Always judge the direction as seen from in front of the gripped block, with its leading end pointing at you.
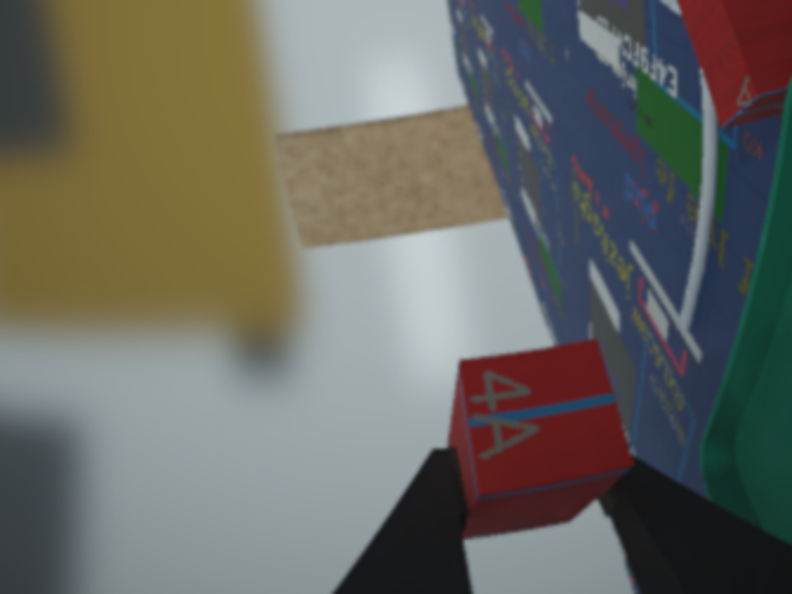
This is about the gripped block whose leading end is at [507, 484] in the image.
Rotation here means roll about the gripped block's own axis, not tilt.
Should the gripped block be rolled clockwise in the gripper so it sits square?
No
